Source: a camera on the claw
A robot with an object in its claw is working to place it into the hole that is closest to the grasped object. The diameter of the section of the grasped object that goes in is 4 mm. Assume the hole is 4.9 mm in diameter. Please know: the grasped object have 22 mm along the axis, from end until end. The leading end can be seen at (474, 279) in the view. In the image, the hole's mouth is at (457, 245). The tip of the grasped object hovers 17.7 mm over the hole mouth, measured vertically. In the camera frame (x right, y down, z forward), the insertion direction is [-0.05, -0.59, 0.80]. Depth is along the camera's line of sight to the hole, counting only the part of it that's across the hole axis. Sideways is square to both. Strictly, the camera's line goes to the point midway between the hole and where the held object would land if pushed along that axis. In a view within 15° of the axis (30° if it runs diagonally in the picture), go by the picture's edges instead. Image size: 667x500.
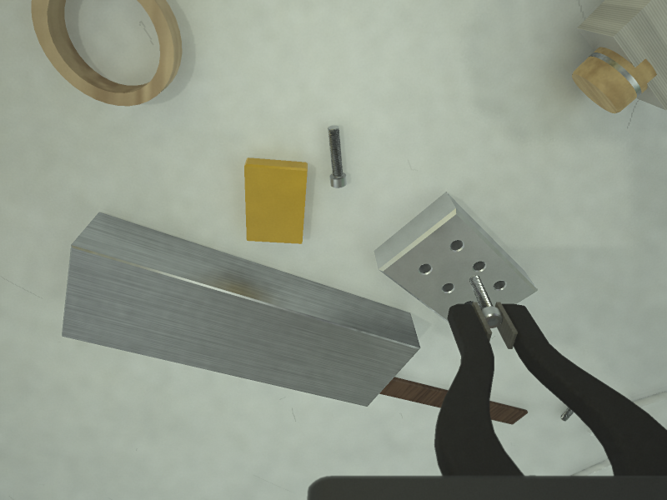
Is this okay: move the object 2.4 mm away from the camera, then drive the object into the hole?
Not yet. That move goes the wrong way. Tilt the object's tail end 3° right and 7° away from the camera, pivoting on its leading end. Move the object 2.4 mm towards the camera. Then guide it straight in.
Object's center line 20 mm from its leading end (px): (490, 317)
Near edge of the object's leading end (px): (472, 275)
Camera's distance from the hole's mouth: 15.9 cm
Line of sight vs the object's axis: 40°
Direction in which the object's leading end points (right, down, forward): [0.06, -0.54, 0.84]
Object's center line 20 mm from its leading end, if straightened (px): (496, 320)
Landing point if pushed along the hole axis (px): (459, 249)
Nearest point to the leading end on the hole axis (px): (472, 275)
